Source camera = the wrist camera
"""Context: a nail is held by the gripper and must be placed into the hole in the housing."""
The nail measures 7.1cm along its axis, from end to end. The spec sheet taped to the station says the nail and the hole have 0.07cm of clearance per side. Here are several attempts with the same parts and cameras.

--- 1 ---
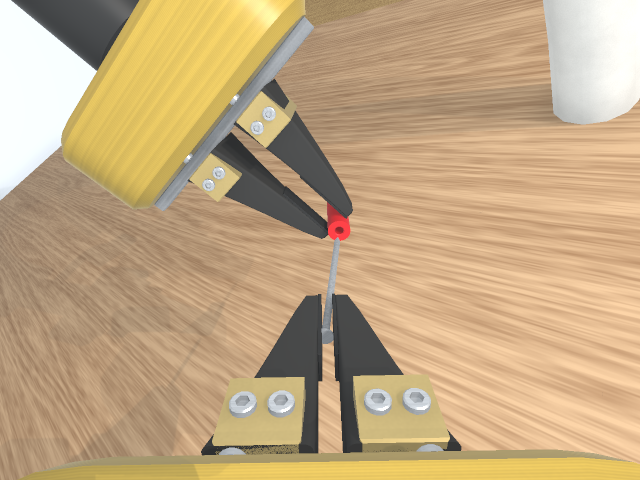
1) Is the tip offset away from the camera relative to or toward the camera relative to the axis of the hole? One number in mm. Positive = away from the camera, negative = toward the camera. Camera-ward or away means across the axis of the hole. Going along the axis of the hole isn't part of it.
0.9
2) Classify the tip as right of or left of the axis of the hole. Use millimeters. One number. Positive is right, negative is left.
-1.0
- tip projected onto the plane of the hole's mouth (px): (337, 232)

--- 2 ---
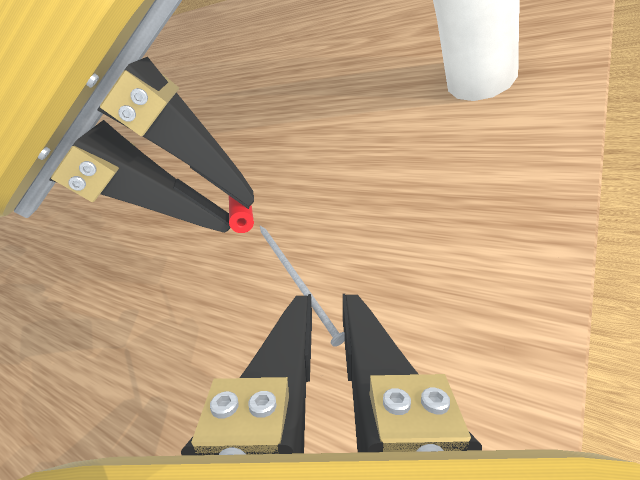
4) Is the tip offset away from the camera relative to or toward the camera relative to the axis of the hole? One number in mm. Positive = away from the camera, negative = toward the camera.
-0.4
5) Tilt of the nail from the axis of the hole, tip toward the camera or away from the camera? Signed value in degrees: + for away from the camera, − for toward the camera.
-11
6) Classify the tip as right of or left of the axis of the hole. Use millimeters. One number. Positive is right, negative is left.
8.5
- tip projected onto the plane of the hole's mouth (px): (259, 220)

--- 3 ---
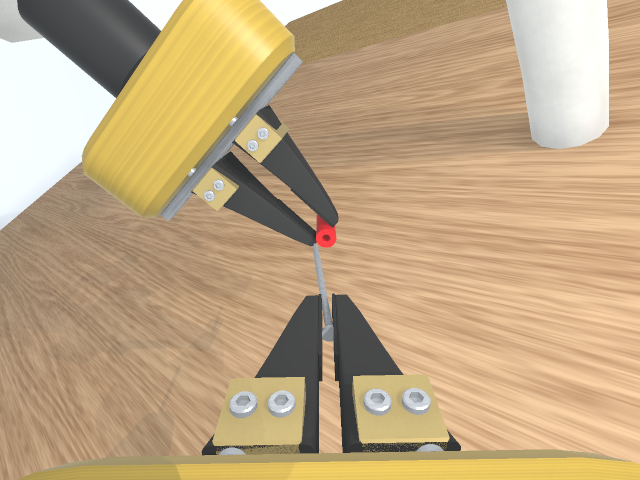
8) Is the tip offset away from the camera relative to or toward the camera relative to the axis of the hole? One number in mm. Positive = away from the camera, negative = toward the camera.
-7.1
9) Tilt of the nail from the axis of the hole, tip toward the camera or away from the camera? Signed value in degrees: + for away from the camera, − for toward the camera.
0
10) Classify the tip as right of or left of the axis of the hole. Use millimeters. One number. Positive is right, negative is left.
-6.3
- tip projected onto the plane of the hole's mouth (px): (315, 227)

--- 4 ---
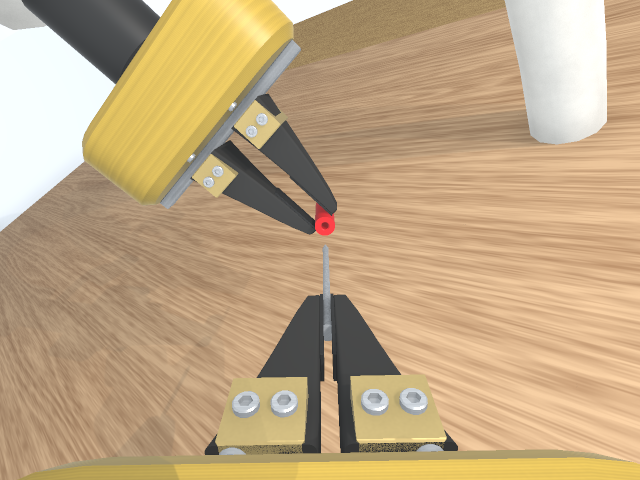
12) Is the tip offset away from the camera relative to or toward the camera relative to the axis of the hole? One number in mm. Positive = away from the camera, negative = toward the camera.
0.0
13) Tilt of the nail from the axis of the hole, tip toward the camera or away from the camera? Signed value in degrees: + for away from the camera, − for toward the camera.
0
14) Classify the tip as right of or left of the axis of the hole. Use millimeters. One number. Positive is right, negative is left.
0.0
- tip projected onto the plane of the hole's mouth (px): (324, 226)

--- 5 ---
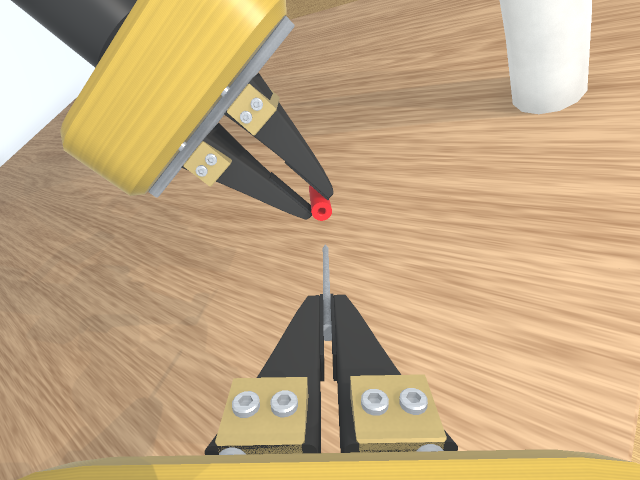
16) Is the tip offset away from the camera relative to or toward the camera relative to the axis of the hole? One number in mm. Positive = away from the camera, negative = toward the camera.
5.9
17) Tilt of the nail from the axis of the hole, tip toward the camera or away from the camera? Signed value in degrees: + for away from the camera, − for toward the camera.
6
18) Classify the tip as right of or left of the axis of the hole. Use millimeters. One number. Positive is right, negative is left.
-1.1
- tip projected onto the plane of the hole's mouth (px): (321, 221)

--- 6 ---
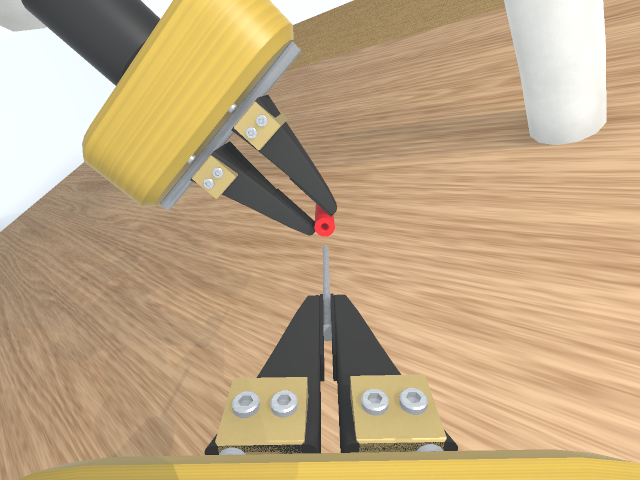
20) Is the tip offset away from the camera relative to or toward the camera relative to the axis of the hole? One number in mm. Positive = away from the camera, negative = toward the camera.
-0.7
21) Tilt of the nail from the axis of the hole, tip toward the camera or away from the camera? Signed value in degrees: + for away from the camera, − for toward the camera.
0
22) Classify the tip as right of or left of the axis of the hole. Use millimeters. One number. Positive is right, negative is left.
0.1
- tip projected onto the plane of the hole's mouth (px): (324, 226)

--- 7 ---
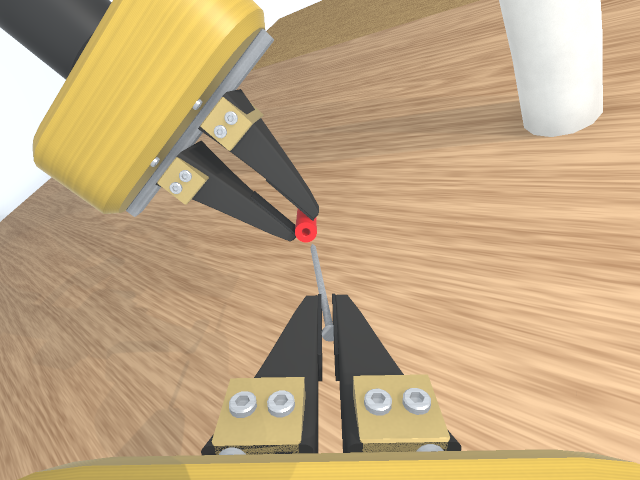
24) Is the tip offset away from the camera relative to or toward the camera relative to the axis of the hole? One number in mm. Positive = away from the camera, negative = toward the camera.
2.1
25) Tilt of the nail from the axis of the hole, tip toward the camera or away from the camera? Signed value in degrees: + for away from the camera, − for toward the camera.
0
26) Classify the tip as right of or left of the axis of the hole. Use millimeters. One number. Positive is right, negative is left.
3.5
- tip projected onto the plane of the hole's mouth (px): (312, 236)

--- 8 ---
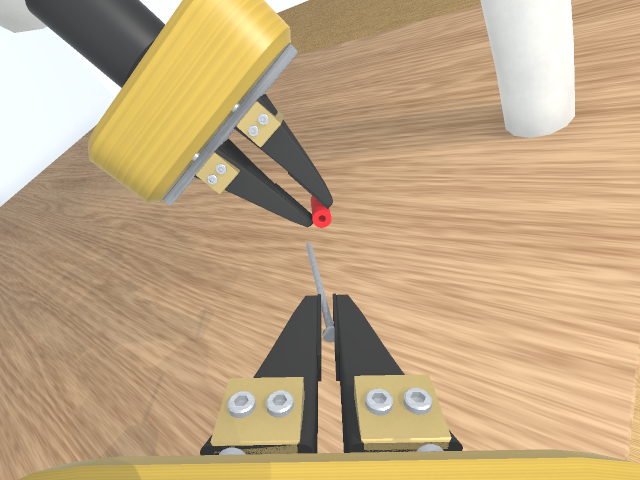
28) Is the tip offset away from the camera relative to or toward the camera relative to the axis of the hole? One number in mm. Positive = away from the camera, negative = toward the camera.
-4.8
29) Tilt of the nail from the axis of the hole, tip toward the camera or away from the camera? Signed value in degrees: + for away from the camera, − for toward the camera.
-2
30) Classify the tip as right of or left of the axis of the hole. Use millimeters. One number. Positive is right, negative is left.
-9.3
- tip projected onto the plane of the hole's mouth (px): (306, 213)
